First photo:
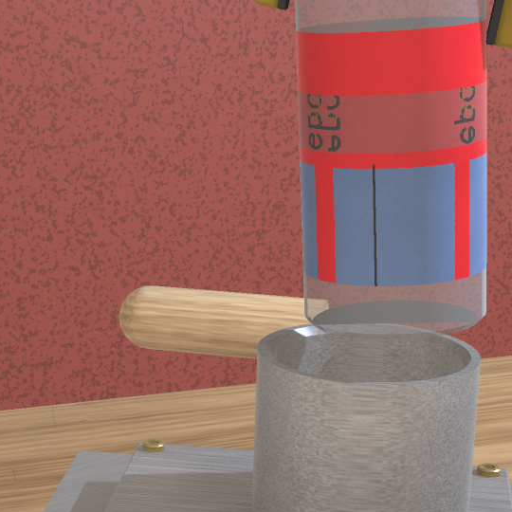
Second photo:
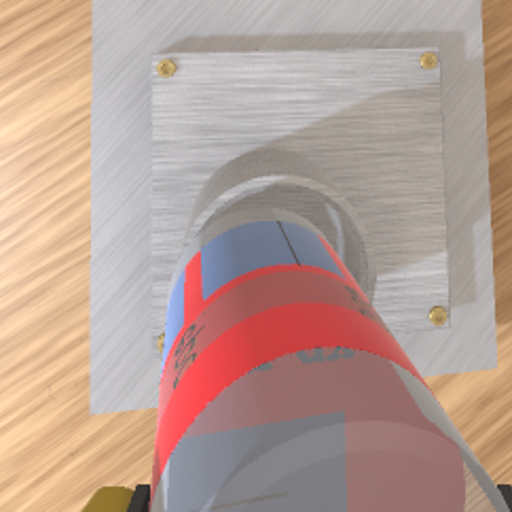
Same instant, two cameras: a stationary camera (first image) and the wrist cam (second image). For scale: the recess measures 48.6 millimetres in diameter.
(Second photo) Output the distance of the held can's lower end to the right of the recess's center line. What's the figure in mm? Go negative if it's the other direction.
-6.3
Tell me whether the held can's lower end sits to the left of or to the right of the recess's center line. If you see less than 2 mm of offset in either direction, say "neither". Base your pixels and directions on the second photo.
left
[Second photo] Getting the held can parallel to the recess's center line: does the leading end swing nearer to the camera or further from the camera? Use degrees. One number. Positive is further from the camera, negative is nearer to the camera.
2
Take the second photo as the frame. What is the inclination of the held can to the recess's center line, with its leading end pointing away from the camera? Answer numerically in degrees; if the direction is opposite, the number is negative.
-2
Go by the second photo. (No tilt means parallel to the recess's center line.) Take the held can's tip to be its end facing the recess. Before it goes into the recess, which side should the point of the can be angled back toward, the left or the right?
It should be angled back toward the right.
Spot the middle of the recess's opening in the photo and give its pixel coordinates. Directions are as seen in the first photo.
[367, 351]
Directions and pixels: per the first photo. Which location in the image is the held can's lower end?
[394, 319]
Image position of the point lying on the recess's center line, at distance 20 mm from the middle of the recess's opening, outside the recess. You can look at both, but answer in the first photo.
[371, 276]
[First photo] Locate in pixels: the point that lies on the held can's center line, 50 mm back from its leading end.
[391, 125]
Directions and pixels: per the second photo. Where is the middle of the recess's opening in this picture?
[278, 278]
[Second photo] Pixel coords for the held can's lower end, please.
[256, 293]
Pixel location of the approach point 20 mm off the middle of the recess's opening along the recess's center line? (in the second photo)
[284, 309]
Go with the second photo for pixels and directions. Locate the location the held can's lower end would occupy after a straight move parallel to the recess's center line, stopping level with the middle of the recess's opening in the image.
[255, 280]
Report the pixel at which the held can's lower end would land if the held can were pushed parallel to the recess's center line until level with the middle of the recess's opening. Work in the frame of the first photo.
[392, 352]
